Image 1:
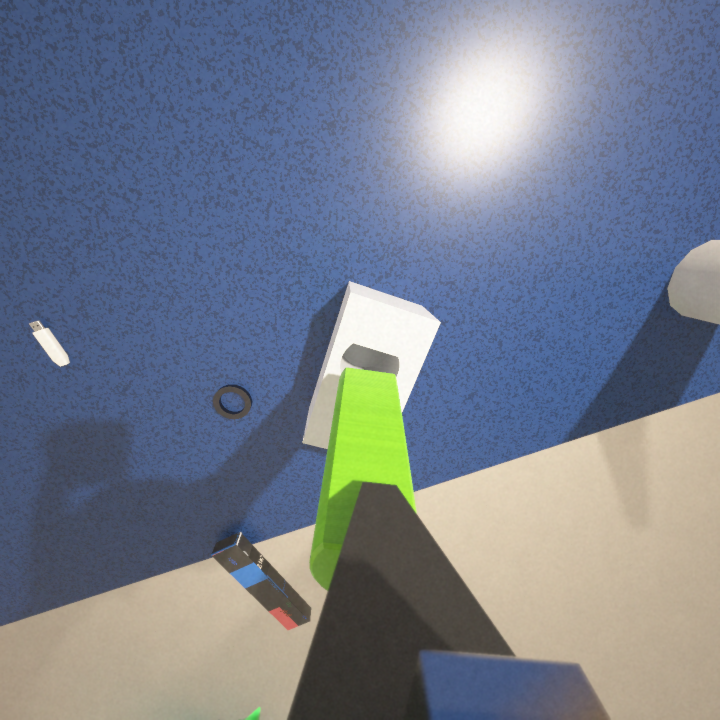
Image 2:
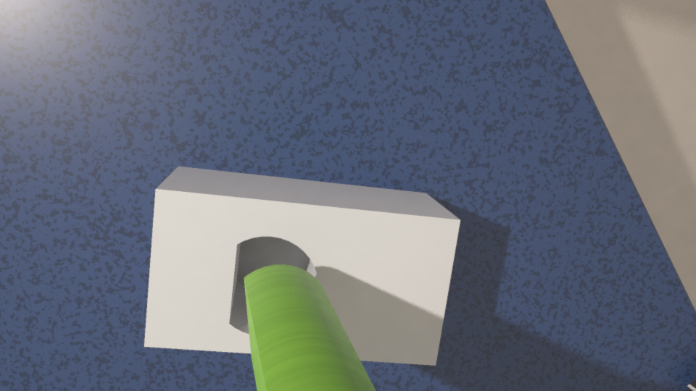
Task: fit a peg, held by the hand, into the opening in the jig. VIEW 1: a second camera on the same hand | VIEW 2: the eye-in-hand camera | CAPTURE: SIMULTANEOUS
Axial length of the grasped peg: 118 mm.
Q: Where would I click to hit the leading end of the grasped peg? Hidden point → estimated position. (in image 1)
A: (367, 384)
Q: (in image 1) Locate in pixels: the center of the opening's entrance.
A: (369, 366)
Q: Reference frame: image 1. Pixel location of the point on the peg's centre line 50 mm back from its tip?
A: (367, 434)
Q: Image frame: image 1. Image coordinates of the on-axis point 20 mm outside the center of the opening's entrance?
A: (372, 378)
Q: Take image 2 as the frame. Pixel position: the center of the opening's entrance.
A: (265, 287)
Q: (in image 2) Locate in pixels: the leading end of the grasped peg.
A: (277, 311)
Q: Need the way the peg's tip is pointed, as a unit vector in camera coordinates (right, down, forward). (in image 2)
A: [-0.24, -0.25, 0.94]
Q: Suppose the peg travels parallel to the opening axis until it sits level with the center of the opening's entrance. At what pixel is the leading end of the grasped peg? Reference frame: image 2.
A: (276, 291)
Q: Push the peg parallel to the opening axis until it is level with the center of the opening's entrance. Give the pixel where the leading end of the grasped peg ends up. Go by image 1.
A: (365, 371)
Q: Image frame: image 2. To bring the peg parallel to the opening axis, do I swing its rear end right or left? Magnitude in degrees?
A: Left, 7°
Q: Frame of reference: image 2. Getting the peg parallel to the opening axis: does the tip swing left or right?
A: Right
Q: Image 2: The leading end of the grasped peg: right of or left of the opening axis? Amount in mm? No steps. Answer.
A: Right, 4 mm
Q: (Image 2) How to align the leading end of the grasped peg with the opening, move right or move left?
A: Left
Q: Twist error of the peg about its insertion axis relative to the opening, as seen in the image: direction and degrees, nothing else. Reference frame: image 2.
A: counterclockwise 10°
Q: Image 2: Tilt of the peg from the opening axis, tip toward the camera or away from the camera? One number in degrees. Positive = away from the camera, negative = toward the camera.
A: -3
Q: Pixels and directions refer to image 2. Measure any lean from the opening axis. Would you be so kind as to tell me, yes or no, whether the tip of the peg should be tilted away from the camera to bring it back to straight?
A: Yes
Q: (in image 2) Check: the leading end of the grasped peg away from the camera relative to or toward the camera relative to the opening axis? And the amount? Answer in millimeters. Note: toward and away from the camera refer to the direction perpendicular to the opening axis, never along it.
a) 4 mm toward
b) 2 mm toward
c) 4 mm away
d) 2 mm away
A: d
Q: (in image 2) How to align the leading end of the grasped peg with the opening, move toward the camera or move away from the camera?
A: Toward
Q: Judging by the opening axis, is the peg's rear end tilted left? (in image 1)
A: Yes
